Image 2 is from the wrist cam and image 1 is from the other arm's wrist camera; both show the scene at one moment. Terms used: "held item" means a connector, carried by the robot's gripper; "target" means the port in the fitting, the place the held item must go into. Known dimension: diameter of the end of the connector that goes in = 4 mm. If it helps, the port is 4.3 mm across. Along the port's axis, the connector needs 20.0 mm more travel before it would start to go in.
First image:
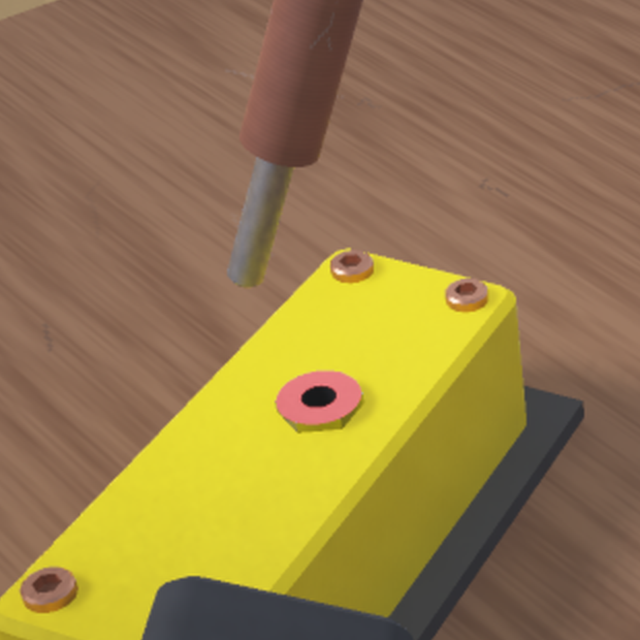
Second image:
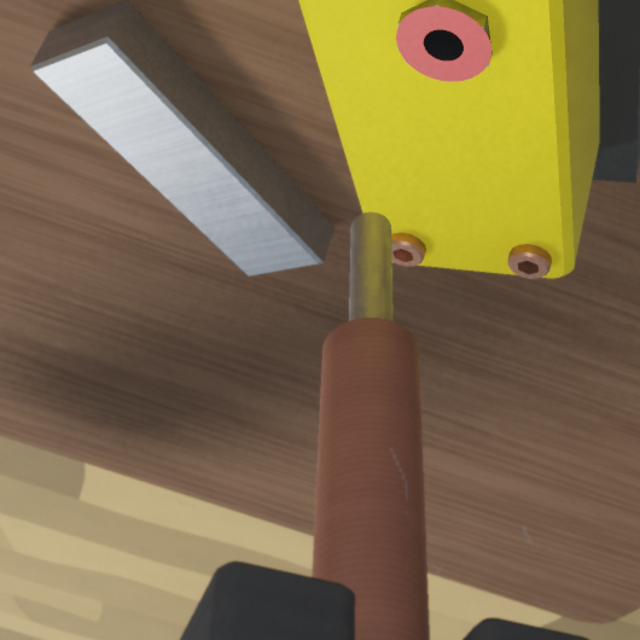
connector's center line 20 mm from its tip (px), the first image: (284, 129)
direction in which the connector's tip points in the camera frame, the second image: [0.00, -0.73, 0.69]
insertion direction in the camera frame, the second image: [0.25, -0.86, 0.45]
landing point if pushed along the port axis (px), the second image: (417, 78)

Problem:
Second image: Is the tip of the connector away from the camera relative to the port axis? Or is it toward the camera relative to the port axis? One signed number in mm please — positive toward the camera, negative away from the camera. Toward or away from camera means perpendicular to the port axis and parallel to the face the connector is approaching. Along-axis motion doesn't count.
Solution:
-5.7
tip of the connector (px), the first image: (243, 280)

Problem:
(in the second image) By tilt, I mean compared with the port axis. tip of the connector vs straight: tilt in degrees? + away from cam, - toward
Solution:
+18°
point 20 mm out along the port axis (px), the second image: (397, 196)
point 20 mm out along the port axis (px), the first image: (294, 263)
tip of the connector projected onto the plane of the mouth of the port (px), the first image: (271, 414)
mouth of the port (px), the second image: (443, 45)
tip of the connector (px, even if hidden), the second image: (371, 224)
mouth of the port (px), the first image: (318, 397)
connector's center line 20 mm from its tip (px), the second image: (370, 368)
